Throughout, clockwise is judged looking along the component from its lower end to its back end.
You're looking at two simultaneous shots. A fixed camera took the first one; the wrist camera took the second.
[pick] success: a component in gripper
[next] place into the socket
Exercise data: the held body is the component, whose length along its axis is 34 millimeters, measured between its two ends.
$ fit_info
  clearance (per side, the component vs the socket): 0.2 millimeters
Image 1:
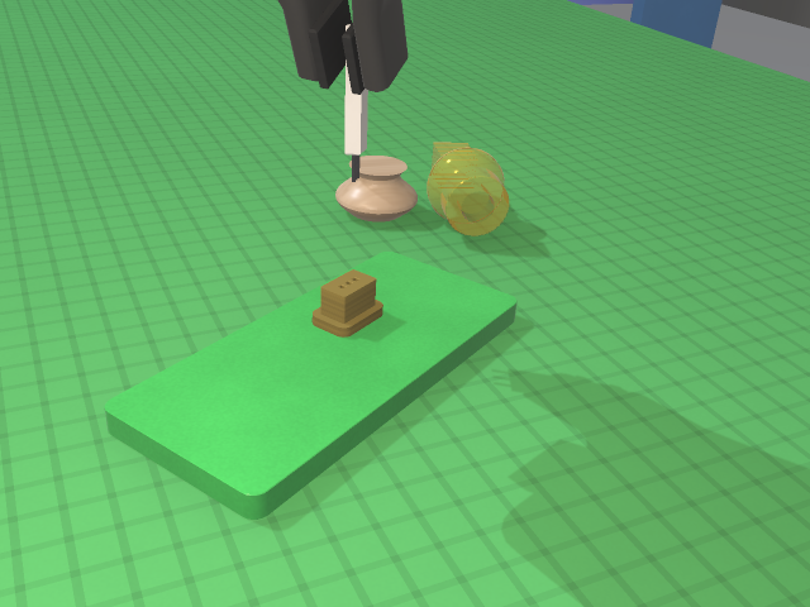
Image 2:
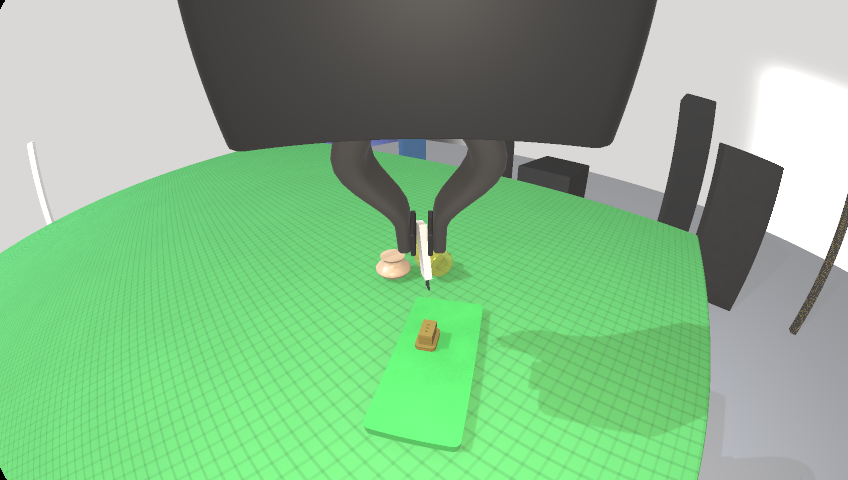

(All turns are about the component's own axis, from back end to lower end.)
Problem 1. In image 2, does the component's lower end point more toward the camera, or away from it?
Away
